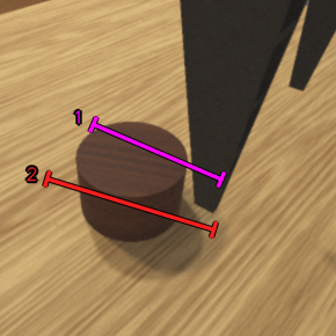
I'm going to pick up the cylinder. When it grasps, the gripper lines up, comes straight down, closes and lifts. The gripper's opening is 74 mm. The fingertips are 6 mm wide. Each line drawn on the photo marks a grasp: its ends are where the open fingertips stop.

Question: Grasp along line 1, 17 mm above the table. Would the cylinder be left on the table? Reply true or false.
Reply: true
